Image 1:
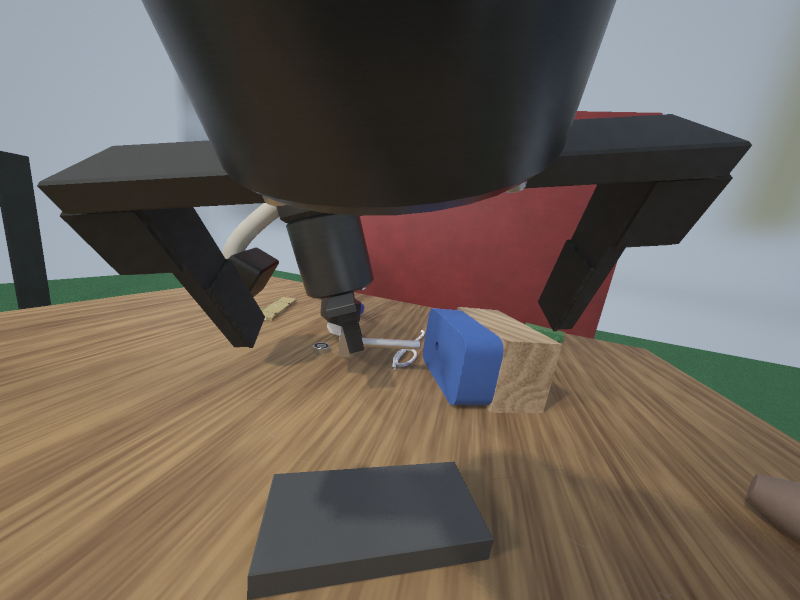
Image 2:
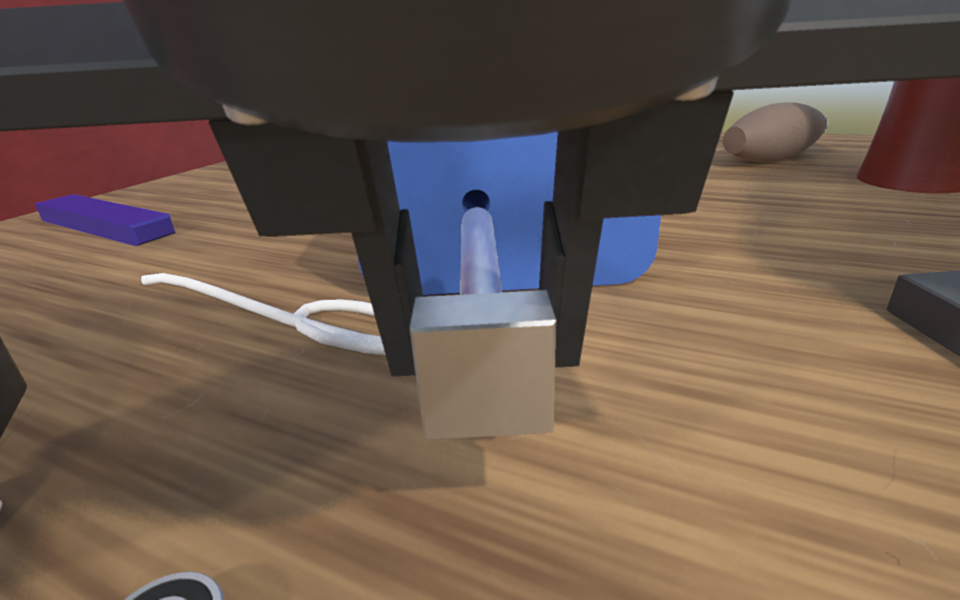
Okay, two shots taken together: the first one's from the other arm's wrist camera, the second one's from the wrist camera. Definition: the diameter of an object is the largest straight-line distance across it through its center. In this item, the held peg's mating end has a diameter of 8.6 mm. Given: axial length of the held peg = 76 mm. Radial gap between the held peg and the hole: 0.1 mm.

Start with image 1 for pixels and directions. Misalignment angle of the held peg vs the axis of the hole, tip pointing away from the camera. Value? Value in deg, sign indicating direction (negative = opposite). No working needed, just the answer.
0
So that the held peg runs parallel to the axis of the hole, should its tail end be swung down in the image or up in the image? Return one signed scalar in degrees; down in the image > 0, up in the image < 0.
0
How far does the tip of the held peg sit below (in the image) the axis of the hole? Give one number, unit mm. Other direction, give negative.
0
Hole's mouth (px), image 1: [436, 346]
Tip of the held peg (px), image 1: [419, 345]
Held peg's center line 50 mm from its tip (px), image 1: [367, 342]
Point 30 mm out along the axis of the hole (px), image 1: [407, 344]
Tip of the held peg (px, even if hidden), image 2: [477, 221]
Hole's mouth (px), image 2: [476, 203]
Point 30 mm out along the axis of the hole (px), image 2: [478, 236]
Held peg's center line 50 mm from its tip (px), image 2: [481, 304]
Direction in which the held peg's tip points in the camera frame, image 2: [-0.02, -0.46, 0.89]
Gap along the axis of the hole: 18 mm
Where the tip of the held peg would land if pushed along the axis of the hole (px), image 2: [476, 203]
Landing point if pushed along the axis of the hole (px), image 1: [436, 346]
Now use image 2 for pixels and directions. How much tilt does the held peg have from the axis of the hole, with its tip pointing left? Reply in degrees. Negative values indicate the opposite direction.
0
